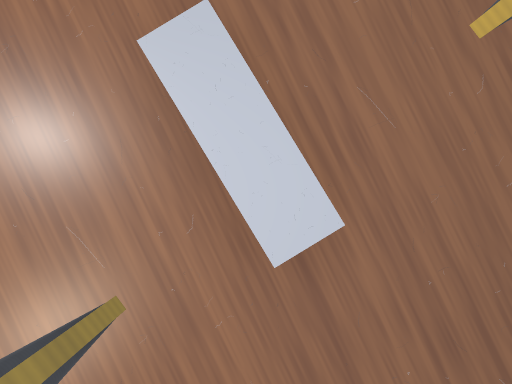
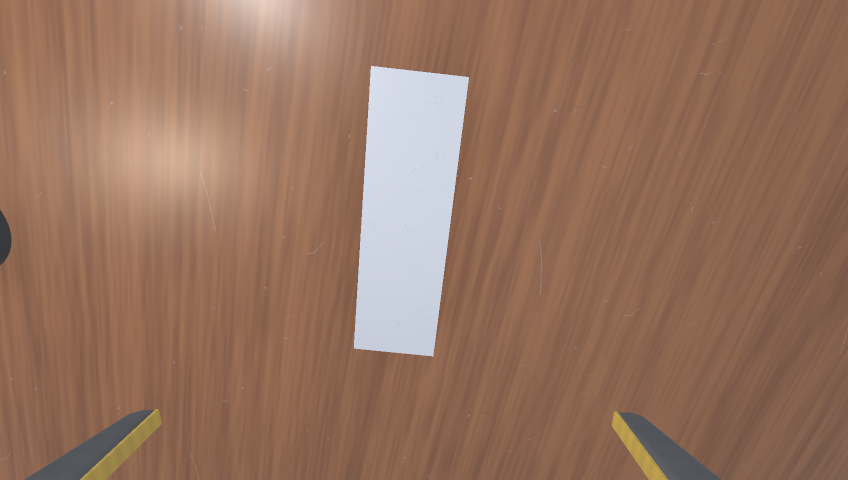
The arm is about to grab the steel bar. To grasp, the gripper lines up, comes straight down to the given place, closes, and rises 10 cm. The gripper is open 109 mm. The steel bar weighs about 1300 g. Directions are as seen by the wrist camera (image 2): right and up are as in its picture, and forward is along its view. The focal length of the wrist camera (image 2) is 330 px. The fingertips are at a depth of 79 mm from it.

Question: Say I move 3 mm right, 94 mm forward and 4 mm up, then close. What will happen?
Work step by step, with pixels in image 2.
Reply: Open fingertips: (308, 314) and (515, 314)
Their height above the table: 21 mm
Way in: clear.
The fingers overlap it by 11 mm from their tips.
Width at the pads: 40 mm
Once gripped, the pads press on it head-on.
Weight: about 1300 g
Center of mass: (407, 220), 50 mm horizontally from the middle of where it's gripped
That's more twist than the pads can resist.
Answer: It swings in the fingers, since they grip too far from its center of mass.
